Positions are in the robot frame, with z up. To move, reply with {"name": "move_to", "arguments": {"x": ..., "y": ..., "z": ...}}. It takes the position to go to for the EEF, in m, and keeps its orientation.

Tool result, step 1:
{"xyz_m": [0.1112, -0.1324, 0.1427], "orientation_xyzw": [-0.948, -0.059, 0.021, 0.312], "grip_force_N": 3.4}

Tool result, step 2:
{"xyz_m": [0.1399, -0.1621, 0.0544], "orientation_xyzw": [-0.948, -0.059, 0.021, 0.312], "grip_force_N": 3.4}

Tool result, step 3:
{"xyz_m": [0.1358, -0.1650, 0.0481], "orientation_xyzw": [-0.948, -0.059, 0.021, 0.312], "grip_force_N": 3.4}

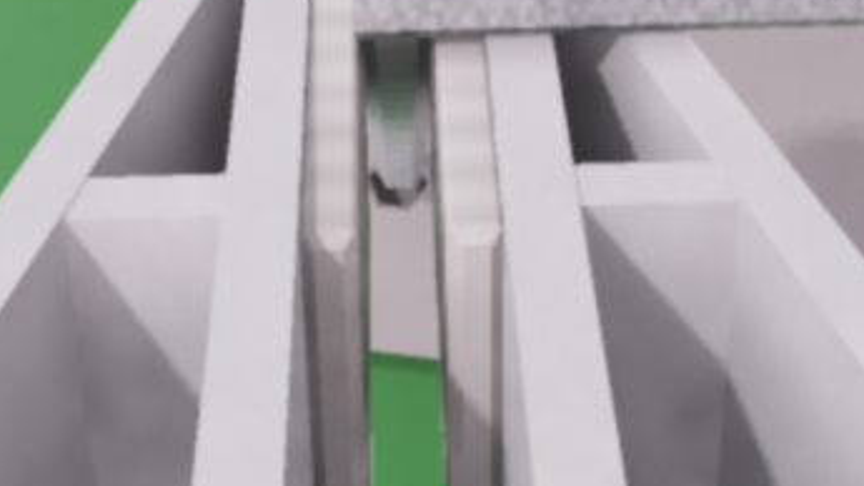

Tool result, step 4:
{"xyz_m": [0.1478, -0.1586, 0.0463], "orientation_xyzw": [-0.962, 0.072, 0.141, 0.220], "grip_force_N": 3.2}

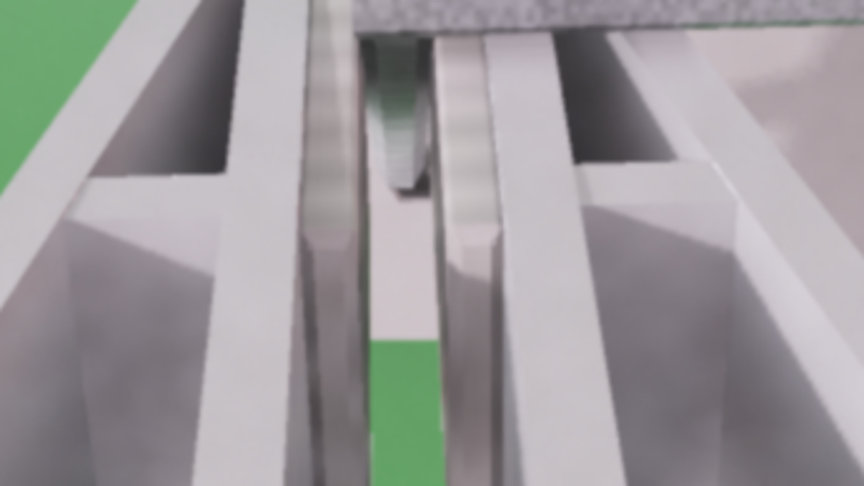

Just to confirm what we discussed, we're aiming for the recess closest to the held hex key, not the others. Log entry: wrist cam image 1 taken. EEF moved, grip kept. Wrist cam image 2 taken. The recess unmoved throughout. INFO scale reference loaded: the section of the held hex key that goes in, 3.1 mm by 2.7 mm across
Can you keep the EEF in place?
{"name": "move_to", "arguments": {"x": 0.1478, "y": -0.1586, "z": 0.0463}}
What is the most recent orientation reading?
[-0.962, 0.072, 0.141, 0.220]
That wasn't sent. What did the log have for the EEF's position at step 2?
[0.1399, -0.1621, 0.0544]
